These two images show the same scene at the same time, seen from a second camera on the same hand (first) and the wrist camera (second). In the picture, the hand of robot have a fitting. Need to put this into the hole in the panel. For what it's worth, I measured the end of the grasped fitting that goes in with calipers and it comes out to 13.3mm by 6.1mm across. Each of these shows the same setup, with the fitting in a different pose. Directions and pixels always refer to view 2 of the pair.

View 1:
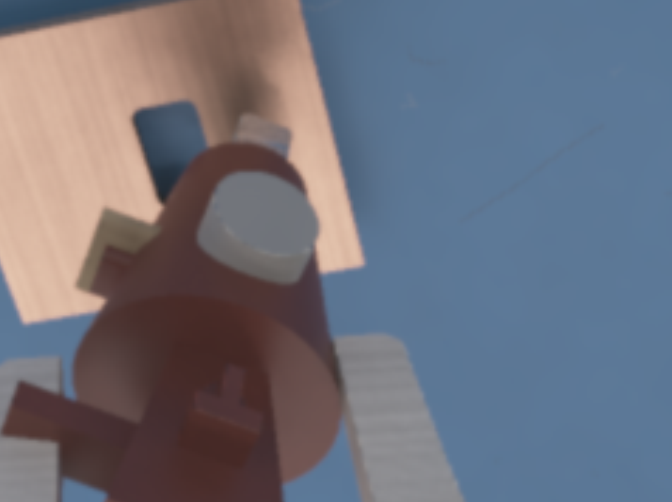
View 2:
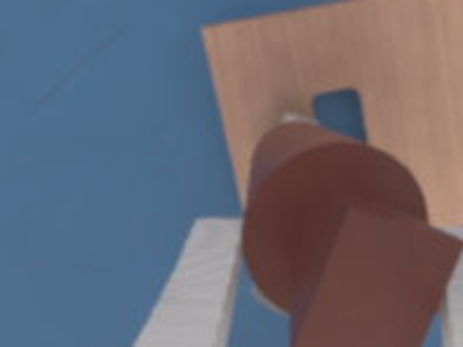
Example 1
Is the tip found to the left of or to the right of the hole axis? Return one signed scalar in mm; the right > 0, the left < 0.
-9.1
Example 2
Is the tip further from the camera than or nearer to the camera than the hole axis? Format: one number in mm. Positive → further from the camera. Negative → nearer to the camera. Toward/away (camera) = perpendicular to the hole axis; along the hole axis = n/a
+0.6
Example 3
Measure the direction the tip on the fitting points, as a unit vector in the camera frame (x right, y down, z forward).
[-0.26, -0.40, 0.88]
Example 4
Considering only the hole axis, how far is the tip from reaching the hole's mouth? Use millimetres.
3.9 mm

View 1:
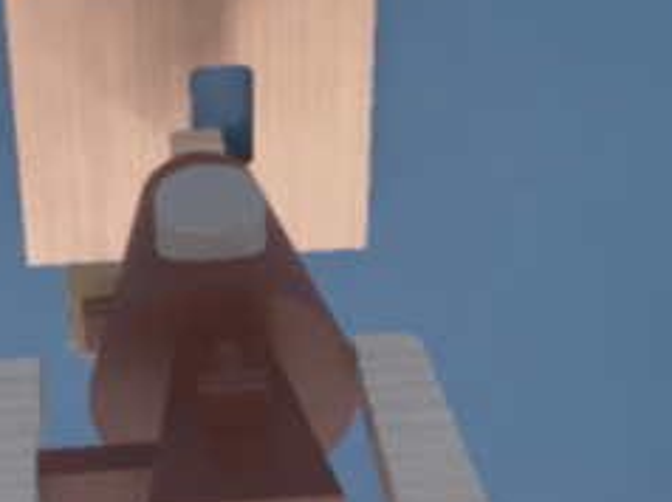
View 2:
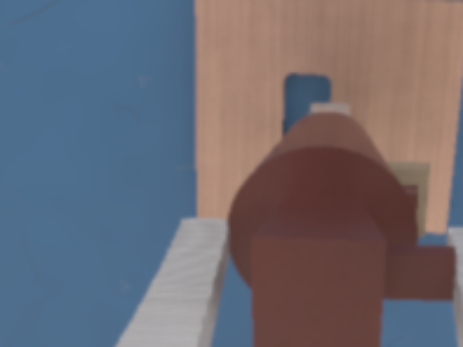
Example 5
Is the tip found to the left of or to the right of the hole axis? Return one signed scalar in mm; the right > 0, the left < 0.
+4.1
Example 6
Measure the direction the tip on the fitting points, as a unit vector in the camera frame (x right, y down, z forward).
[-0.01, -0.46, 0.89]
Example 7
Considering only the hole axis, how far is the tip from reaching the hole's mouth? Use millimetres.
11.2 mm

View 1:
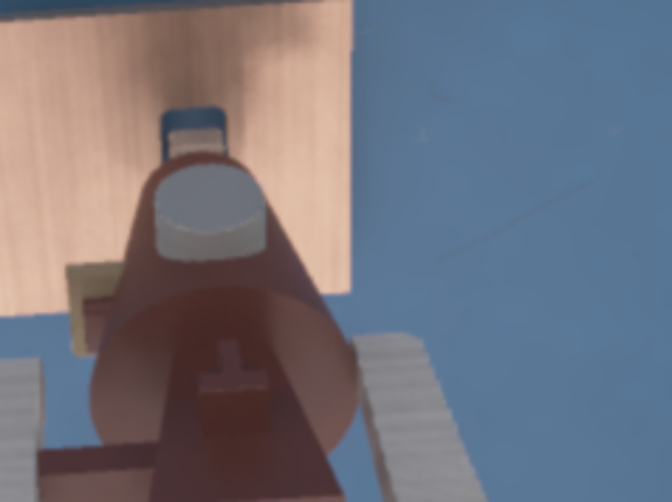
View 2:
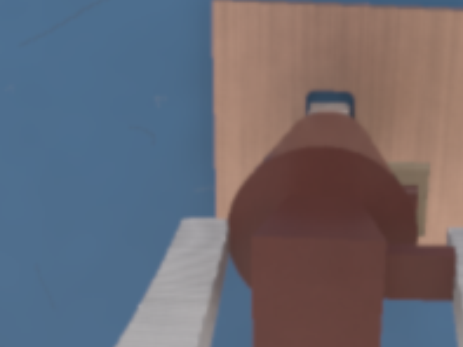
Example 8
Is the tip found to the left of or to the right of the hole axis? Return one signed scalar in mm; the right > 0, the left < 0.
0.0
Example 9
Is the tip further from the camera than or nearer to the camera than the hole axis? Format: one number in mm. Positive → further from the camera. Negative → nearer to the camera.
0.0
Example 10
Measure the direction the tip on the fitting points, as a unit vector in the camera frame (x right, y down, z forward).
[-0.01, -0.46, 0.89]
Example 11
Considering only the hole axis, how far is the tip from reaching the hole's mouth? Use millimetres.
2.6 mm

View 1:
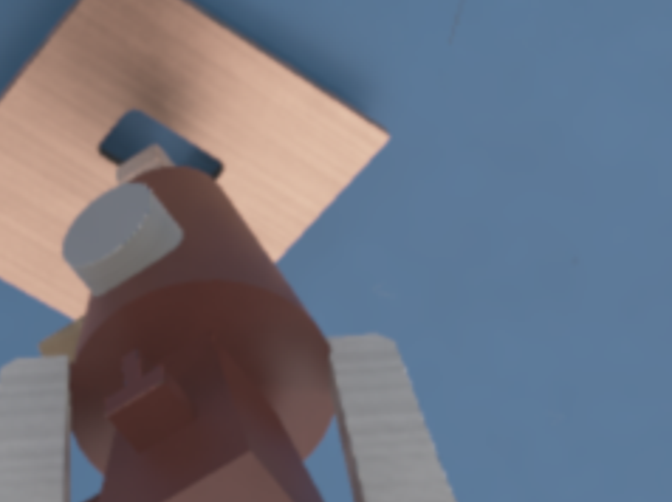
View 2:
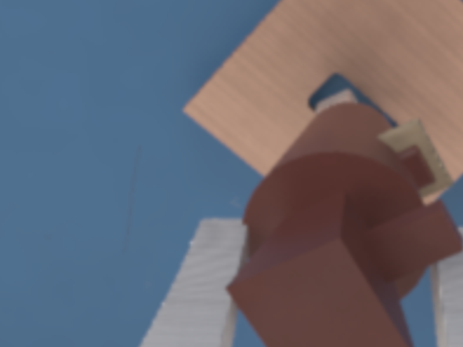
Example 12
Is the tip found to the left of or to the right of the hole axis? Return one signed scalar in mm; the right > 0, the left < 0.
0.0
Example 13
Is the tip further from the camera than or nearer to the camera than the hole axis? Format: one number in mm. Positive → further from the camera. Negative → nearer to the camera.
-0.4
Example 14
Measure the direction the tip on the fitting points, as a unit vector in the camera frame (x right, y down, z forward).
[0.04, -0.52, 0.85]
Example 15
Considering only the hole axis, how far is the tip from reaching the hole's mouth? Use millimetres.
6.8 mm

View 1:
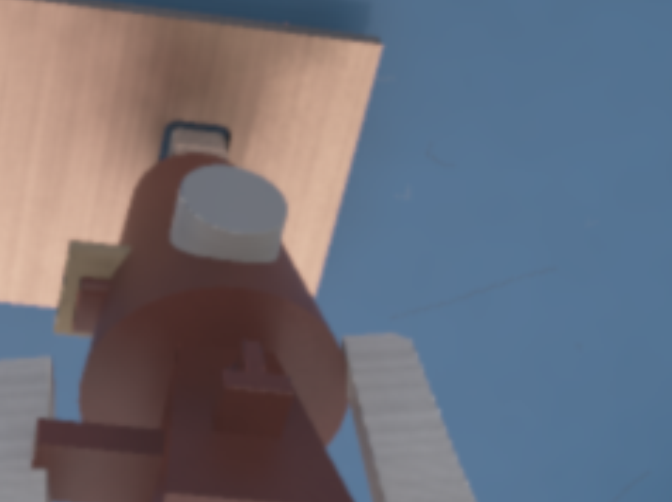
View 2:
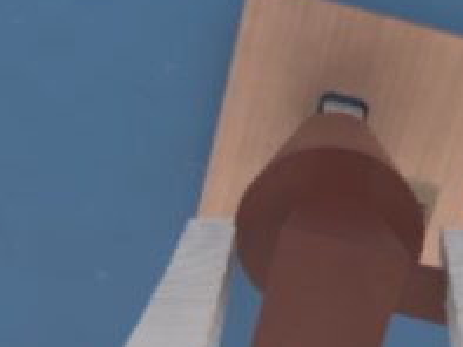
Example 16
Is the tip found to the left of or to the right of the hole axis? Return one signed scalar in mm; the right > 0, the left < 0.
0.0
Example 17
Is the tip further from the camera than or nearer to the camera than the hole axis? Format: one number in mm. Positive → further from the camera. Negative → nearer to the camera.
+0.2
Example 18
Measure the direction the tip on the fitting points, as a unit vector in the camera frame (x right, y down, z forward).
[-0.01, -0.46, 0.89]
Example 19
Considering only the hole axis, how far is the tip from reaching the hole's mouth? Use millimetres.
0.2 mm

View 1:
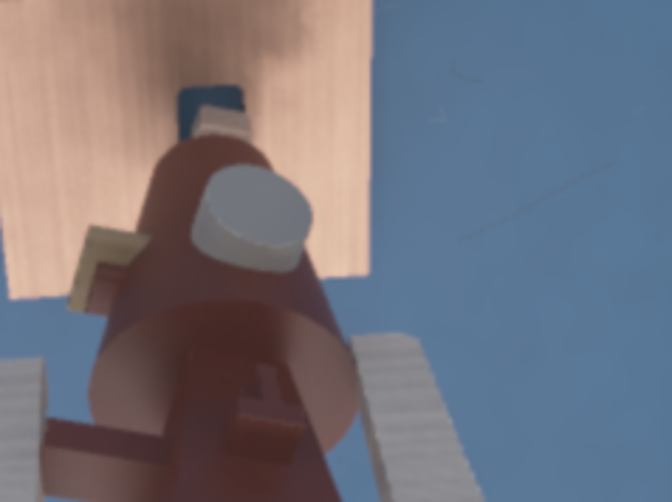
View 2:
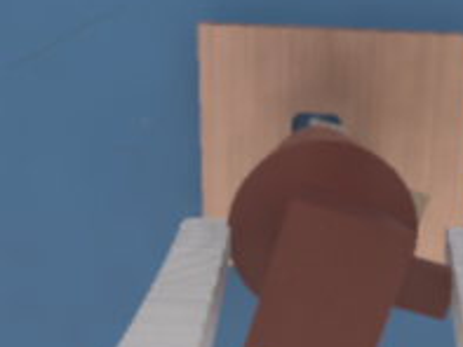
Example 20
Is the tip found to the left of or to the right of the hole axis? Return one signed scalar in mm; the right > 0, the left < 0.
+0.2
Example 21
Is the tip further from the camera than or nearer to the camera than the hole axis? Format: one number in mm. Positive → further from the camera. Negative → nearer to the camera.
-0.2
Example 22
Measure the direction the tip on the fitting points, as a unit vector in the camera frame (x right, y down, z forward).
[-0.07, -0.37, 0.93]
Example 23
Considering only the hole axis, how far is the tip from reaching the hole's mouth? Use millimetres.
1.7 mm
